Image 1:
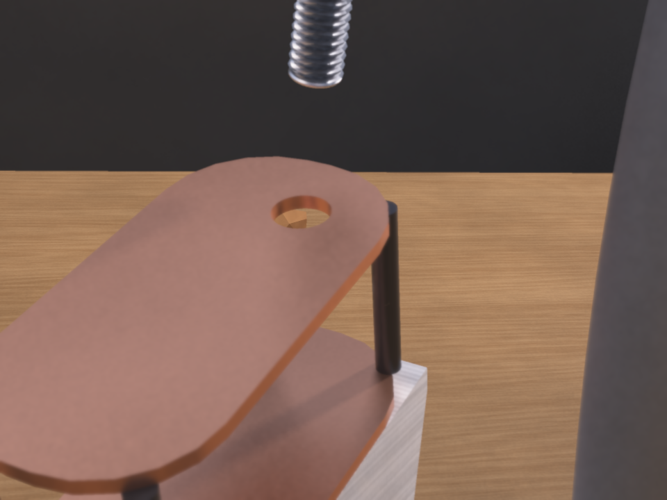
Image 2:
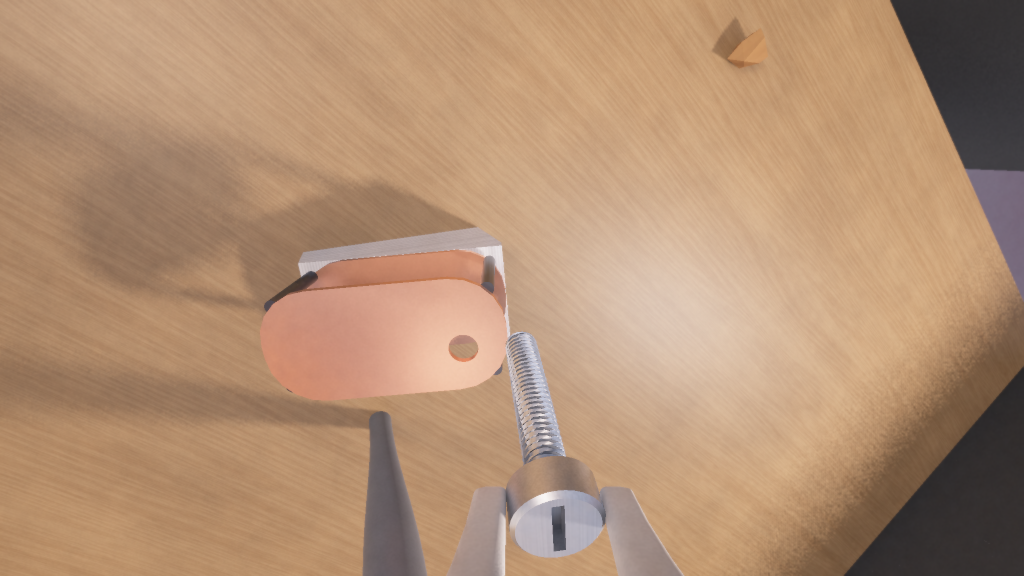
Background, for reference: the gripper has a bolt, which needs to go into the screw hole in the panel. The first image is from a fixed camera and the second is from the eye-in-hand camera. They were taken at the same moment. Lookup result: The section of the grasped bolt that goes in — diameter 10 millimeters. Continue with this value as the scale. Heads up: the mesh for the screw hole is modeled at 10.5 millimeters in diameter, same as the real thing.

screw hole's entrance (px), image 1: [301, 211]
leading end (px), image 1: [315, 76]
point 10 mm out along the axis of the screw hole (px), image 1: [297, 160]
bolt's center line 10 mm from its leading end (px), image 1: [321, 24]
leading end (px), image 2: [520, 343]
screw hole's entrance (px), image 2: [463, 348]
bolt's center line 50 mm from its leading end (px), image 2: [546, 470]
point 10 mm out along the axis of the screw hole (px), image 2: [461, 361]
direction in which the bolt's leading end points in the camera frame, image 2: [-0.10, -0.45, 0.89]
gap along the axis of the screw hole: 15.0 mm
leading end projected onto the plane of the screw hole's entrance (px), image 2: [518, 325]
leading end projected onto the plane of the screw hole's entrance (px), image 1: [319, 149]
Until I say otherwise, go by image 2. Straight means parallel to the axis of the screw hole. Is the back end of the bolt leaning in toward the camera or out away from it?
away
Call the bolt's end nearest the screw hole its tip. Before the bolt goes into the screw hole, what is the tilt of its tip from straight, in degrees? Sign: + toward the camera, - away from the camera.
+8°
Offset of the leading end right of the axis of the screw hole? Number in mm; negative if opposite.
18.8
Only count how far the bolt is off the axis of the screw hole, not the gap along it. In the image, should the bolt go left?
Yes
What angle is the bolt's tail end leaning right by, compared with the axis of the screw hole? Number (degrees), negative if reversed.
5
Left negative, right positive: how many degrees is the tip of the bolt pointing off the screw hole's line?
-5°
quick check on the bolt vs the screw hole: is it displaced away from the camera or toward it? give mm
toward the camera, 9.8 mm
